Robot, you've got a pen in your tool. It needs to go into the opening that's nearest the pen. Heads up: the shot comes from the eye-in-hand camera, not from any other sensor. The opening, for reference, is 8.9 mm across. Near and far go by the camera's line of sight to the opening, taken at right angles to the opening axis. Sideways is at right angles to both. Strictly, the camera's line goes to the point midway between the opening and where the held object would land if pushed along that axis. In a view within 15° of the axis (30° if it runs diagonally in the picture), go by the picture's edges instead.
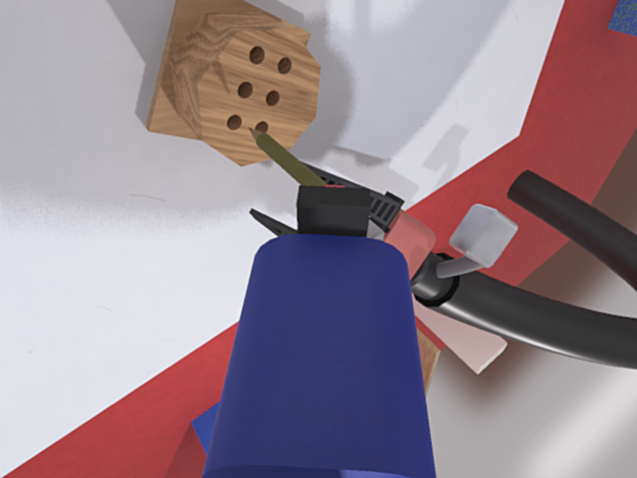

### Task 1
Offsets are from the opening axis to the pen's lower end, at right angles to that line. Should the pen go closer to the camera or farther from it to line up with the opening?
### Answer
Closer

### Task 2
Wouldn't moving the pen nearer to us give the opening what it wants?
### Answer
Yes

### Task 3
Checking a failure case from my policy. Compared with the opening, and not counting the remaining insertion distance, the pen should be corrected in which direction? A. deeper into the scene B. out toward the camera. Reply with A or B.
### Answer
B

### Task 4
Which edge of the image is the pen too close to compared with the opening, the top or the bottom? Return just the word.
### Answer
top
